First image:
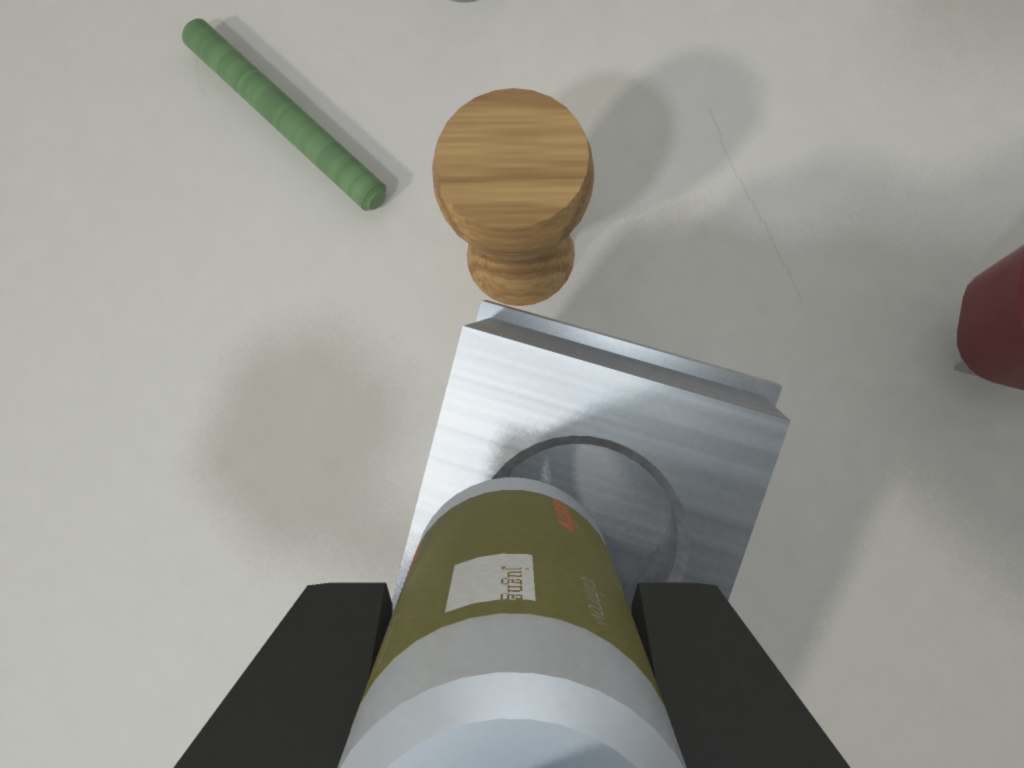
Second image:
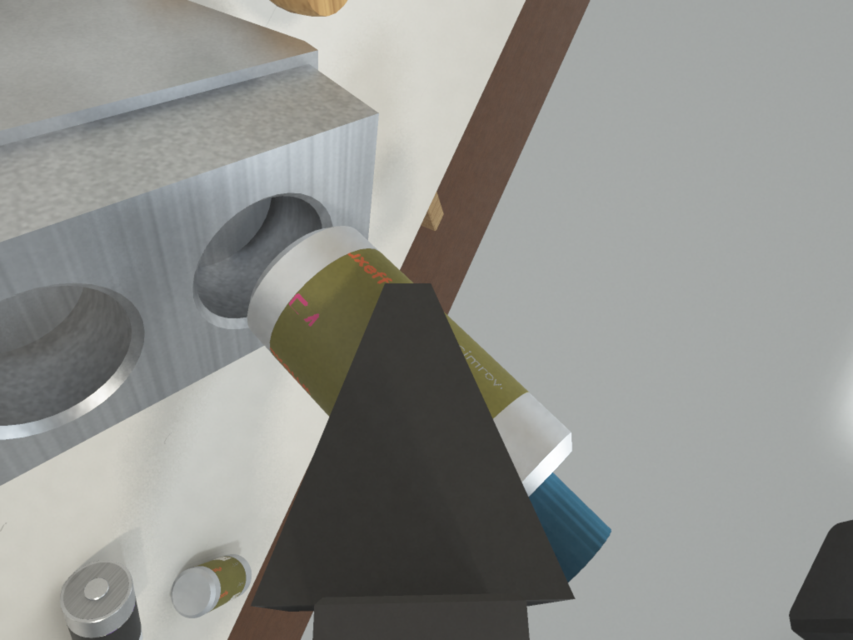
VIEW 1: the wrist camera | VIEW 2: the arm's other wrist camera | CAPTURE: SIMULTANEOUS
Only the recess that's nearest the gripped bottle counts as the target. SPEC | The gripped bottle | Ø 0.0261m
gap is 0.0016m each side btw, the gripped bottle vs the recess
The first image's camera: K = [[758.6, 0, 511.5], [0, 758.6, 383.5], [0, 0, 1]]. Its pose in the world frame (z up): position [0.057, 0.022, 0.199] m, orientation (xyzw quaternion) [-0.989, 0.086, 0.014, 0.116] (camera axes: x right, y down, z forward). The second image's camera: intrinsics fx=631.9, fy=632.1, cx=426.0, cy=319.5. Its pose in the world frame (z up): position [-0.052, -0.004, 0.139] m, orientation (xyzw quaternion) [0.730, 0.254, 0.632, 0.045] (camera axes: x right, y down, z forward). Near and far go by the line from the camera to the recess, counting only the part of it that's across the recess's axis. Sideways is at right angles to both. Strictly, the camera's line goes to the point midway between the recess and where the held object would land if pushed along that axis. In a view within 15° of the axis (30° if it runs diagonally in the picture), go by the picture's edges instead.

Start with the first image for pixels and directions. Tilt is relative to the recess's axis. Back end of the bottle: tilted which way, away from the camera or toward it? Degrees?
Toward the camera, 3°
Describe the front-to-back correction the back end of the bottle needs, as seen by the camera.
Leaning away from the camera
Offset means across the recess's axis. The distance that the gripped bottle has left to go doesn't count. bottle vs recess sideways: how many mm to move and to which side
8 mm, right
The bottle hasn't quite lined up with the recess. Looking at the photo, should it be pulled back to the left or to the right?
It should be pulled back to the right.
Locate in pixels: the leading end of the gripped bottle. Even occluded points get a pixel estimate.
[511, 567]
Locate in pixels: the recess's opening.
[579, 540]
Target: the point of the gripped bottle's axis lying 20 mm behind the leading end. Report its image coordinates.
[511, 634]
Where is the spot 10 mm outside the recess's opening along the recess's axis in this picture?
[574, 565]
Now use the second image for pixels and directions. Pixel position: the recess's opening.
[268, 264]
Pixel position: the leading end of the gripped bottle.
[301, 276]
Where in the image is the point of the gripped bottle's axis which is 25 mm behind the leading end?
[394, 371]
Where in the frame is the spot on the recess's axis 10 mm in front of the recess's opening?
[297, 293]
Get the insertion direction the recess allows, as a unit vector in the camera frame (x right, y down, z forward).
[-0.68, -0.60, 0.43]
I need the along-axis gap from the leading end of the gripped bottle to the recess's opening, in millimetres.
14
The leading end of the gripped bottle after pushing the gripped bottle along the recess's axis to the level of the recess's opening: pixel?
[258, 236]
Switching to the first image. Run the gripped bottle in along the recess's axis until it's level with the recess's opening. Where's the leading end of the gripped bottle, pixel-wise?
[525, 534]
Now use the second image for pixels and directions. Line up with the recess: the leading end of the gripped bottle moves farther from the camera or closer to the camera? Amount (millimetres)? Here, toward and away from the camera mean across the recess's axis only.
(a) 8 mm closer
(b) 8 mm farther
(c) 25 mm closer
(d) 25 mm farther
b
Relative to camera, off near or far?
Near
